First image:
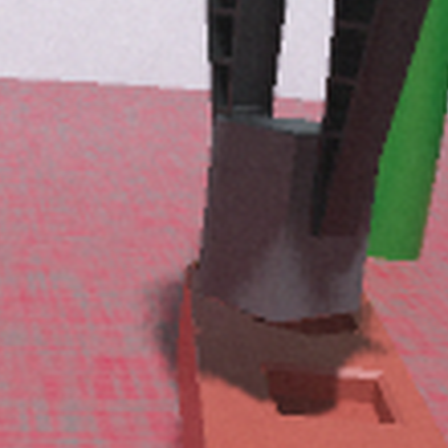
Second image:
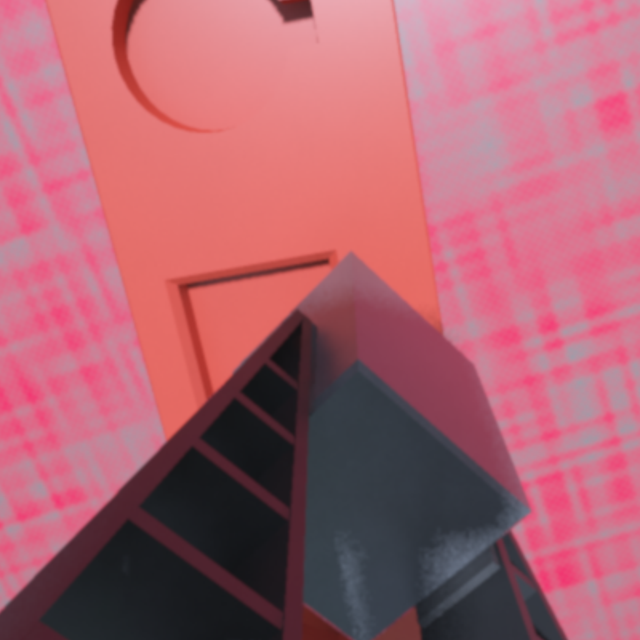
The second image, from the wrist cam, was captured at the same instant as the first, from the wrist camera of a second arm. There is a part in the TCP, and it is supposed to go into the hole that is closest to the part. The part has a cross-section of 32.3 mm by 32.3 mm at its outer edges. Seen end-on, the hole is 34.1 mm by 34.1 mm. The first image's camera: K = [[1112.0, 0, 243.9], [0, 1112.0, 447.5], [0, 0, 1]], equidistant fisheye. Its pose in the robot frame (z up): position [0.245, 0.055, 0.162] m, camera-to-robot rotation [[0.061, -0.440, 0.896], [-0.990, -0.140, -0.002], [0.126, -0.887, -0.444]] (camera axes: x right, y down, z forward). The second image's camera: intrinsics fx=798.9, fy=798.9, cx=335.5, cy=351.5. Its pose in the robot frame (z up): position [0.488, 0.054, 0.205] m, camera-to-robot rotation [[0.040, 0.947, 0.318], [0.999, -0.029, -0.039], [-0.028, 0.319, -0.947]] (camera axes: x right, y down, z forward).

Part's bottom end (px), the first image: (277, 303)
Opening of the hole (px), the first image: (331, 391)
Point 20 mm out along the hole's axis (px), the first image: (342, 327)
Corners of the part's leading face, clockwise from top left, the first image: (200, 294), (280, 285), (354, 313), (274, 324)
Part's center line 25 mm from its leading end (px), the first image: (287, 216)
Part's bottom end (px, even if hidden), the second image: (353, 365)
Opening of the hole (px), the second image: (267, 347)
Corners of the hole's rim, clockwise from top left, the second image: (175, 287), (328, 260), (356, 405), (211, 428)
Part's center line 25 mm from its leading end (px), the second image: (356, 428)
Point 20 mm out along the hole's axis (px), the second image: (256, 378)
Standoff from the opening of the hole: 25.7 mm
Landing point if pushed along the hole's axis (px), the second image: (354, 326)
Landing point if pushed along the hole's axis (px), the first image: (264, 387)
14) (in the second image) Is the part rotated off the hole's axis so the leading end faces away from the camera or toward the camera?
Toward
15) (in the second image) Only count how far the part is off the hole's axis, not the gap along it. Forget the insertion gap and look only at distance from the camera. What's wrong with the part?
Too close to the camera.
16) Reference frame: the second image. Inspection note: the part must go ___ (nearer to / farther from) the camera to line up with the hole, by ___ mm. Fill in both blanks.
Farther from, 8.7 mm
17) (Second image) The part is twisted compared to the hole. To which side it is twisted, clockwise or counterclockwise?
Counterclockwise
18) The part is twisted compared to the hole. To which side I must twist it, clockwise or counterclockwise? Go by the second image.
Clockwise
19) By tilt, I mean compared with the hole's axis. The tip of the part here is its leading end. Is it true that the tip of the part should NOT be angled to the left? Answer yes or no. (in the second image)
yes
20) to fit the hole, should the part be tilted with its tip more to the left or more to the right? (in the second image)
right
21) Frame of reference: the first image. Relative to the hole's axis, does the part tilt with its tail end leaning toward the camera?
No
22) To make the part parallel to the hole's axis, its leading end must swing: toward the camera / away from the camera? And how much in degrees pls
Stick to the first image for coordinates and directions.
4° away
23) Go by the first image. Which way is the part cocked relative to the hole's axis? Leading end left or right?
Right
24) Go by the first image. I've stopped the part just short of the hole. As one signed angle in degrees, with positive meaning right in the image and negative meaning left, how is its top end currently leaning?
-2°
